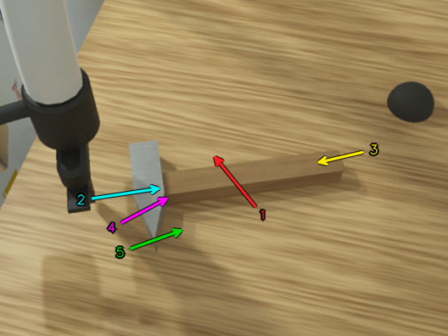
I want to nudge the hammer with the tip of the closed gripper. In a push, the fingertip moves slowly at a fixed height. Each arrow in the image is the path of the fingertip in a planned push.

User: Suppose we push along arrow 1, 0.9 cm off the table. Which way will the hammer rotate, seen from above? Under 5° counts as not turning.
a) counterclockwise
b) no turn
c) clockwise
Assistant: a
